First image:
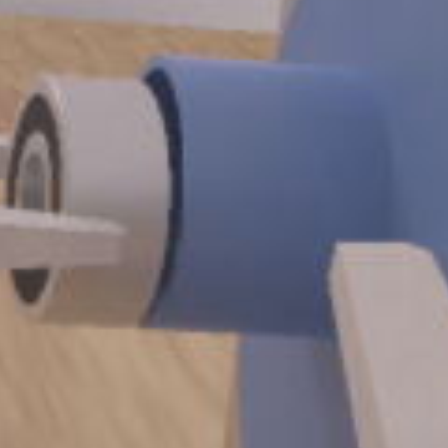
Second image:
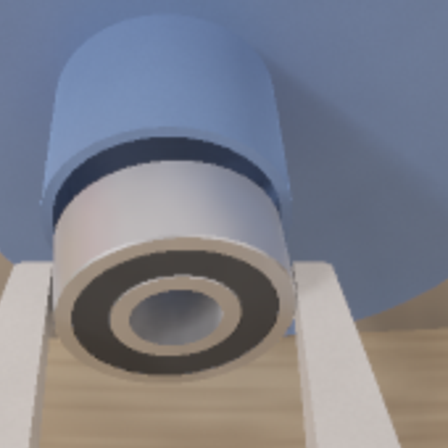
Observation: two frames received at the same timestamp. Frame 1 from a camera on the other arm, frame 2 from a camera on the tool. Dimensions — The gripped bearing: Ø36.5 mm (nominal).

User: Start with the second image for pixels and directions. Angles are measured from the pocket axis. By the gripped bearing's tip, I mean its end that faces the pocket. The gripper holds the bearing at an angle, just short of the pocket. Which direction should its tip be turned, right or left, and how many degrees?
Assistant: Right, 4 degrees

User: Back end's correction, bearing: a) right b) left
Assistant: b

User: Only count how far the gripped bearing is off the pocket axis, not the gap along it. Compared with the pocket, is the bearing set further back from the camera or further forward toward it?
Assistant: Further back
